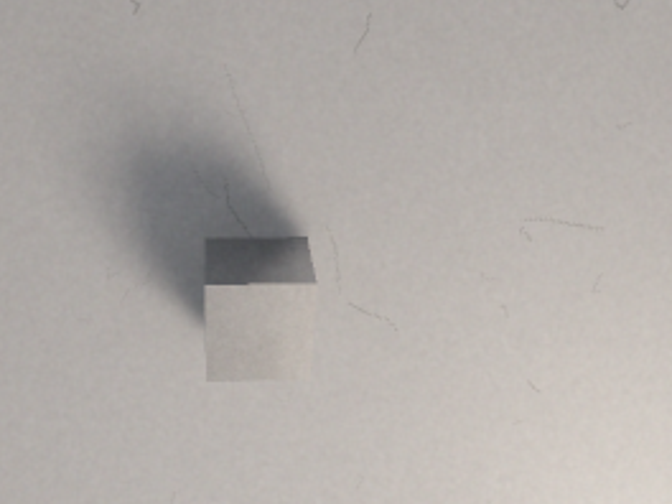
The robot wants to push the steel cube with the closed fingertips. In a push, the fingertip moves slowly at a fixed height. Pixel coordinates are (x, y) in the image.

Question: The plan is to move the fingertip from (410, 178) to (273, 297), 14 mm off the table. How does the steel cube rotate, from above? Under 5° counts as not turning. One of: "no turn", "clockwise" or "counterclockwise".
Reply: no turn
